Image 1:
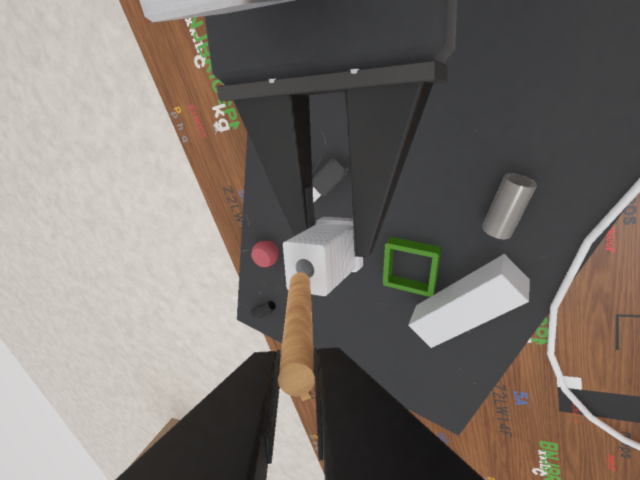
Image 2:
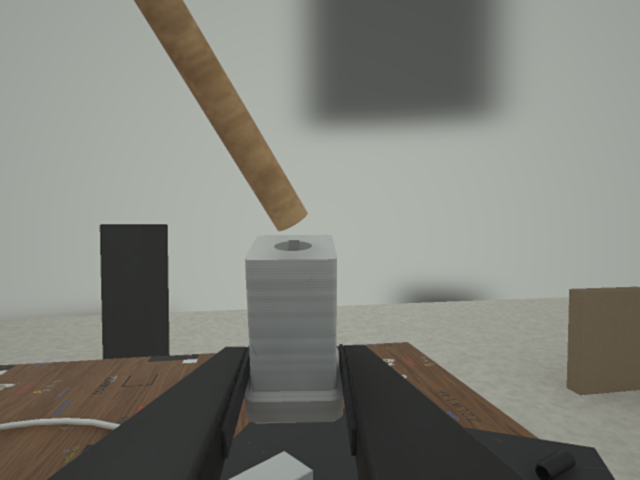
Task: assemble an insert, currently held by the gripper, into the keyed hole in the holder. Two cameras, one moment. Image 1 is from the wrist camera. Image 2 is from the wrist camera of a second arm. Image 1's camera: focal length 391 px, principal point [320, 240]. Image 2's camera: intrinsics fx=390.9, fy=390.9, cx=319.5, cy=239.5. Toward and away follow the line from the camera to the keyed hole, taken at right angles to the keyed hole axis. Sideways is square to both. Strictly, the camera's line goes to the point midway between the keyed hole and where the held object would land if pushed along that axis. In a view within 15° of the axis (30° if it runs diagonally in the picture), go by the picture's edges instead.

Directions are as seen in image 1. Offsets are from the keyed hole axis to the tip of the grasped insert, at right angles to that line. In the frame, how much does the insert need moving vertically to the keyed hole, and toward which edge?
3.0 mm, toward the top edge
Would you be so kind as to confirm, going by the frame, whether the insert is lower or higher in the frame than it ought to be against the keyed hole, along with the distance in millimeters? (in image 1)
Lower, 3.0 mm
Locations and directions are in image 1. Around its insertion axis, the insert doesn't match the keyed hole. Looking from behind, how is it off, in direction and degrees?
Counter-clockwise by 22°
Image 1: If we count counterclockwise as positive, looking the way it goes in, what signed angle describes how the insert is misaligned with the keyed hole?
22°
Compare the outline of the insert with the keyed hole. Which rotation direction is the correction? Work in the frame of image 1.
Clockwise
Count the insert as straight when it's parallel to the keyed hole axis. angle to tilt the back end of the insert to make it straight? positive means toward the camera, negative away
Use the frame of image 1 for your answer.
-26°
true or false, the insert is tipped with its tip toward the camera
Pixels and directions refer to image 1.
false
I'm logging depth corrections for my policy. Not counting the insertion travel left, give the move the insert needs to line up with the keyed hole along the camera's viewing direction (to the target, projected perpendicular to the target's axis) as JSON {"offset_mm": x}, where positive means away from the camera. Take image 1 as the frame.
{"offset_mm": -2.2}
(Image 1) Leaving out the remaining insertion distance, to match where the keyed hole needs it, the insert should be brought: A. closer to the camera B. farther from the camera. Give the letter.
A
